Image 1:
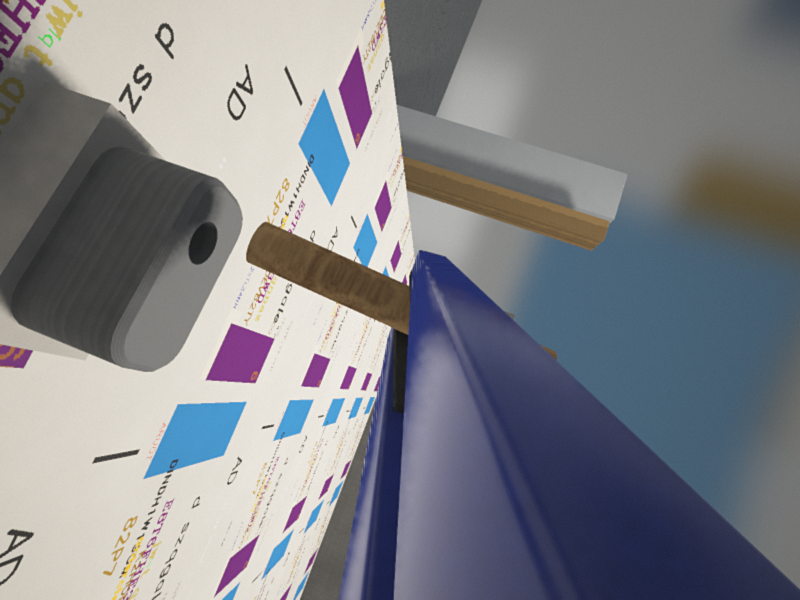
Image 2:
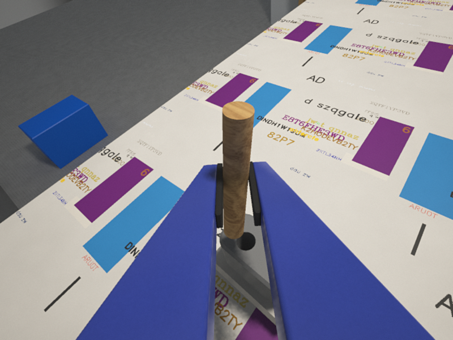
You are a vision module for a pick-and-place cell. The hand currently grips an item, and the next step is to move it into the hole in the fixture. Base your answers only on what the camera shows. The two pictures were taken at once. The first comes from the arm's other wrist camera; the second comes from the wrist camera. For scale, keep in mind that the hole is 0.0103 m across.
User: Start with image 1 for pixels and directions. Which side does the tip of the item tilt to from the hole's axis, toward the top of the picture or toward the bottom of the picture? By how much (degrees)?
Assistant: 4° up

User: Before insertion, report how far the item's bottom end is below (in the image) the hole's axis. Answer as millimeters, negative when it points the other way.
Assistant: -4.3

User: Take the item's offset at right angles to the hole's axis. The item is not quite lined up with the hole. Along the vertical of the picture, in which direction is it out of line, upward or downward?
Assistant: Upward

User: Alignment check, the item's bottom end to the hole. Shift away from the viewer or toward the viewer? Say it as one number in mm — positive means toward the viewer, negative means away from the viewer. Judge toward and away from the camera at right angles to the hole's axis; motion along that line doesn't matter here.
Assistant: -2.5

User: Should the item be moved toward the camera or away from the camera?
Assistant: away from the camera

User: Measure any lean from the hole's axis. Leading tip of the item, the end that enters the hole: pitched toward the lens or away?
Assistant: Toward the lens

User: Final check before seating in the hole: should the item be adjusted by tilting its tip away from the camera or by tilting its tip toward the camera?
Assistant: It should be adjusted by tilting its tip 7° away from the camera.
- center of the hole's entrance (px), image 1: [203, 243]
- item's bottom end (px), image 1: [257, 242]
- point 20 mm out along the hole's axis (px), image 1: [282, 272]
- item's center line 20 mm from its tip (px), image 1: [341, 279]
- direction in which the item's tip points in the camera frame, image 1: [-0.91, -0.41, 0.01]
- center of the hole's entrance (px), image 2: [245, 241]
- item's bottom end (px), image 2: [233, 229]
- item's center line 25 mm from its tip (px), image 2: [234, 198]
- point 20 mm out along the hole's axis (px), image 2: [242, 222]
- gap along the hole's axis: 13.3 mm
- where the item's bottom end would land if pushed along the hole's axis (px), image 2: [236, 241]
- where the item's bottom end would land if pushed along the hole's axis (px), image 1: [204, 223]

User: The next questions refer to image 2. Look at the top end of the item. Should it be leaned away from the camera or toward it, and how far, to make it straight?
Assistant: Toward the camera, 3 degrees
